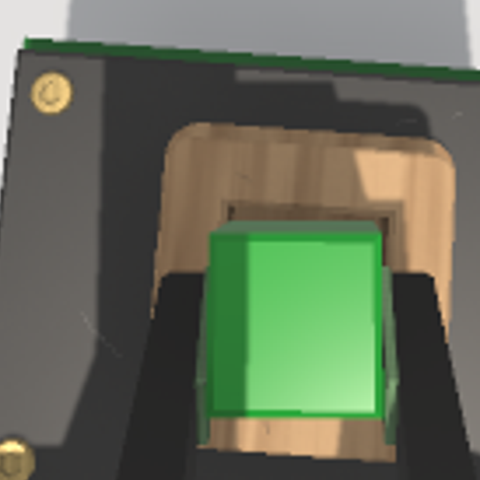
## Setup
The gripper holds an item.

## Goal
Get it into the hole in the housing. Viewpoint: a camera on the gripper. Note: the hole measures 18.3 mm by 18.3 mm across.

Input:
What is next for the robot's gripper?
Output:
Roll the item 4° clockwise, as seen from its rear end. Then slide it straight in.
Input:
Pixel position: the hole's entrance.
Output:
(302, 296)
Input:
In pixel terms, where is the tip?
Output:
(302, 293)
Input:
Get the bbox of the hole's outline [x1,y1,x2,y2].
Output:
[213, 205, 389, 390]
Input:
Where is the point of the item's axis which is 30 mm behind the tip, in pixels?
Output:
(294, 323)
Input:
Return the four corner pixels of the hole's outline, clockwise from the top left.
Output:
(227, 205), (389, 217), (380, 390), (213, 378)
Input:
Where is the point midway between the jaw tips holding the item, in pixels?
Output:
(297, 295)
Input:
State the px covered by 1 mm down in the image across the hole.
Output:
9.5
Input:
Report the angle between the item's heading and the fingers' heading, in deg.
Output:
38°
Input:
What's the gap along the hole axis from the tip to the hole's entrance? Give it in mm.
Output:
Unclear from nearly end-on: about 0 to 13 mm. A look from the side would settle it.
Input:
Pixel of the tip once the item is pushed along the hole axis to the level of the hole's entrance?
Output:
(302, 291)
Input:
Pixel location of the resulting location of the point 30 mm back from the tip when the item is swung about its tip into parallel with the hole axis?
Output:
(303, 324)
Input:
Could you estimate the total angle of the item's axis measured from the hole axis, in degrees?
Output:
1°
